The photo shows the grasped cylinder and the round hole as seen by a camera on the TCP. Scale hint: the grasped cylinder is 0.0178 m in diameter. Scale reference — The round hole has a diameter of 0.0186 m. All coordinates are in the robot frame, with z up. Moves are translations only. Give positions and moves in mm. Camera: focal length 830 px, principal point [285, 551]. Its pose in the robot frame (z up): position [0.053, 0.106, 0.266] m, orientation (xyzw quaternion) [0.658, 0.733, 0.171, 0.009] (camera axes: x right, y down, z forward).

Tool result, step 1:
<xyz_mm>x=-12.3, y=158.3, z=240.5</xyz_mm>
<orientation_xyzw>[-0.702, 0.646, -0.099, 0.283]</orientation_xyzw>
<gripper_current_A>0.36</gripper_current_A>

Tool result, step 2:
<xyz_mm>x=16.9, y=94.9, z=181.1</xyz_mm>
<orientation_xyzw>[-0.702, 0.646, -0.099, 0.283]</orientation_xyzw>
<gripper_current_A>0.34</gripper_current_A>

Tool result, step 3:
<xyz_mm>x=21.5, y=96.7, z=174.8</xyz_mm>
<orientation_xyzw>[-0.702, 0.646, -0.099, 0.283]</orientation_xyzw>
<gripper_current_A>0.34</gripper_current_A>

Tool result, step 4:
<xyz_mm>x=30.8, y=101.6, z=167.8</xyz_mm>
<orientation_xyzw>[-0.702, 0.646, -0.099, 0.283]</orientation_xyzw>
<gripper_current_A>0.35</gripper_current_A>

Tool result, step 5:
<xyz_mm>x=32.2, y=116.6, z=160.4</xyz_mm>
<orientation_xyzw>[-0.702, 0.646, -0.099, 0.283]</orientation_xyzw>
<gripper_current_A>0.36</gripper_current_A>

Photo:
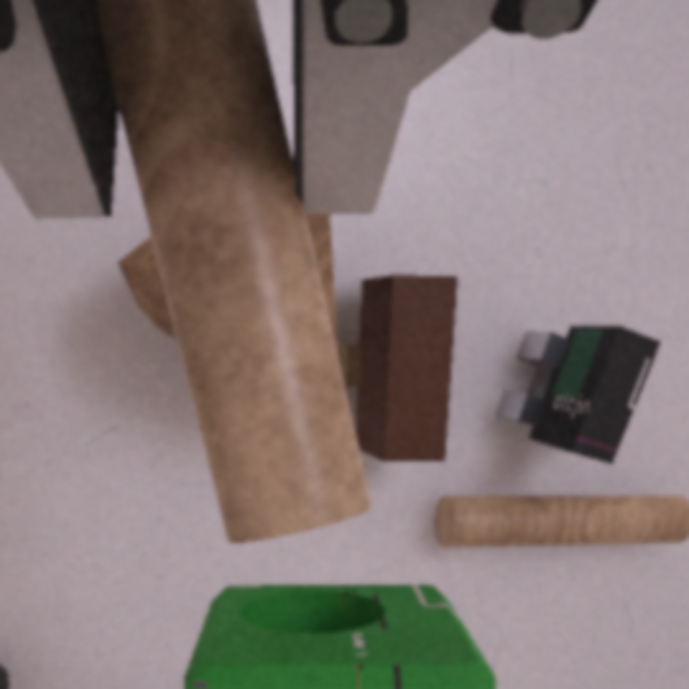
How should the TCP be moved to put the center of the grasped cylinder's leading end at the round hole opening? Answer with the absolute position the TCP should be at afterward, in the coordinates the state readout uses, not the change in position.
x=43.8, y=120.5, z=158.0
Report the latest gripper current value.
0.36 A
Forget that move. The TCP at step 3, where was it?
x=21.5, y=96.7, z=174.8
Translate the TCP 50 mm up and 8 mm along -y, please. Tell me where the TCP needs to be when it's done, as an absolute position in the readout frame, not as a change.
x=32.2, y=108.6, z=210.4
